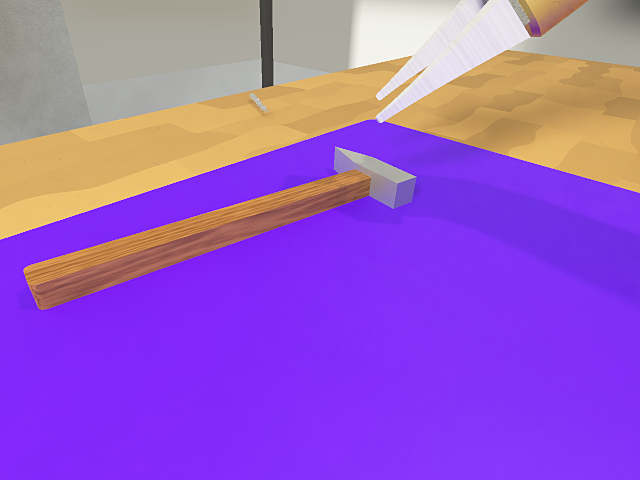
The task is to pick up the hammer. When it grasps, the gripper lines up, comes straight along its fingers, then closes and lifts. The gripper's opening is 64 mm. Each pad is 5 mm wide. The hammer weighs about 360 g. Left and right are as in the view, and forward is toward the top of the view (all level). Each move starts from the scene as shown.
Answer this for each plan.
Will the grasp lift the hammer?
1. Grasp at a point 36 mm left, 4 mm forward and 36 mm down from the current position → No.
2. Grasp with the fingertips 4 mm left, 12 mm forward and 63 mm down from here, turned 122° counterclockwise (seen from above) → Yes.
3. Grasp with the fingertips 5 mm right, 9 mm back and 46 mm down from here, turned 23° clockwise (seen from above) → No.
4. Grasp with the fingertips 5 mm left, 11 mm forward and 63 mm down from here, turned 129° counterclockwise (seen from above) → Yes.
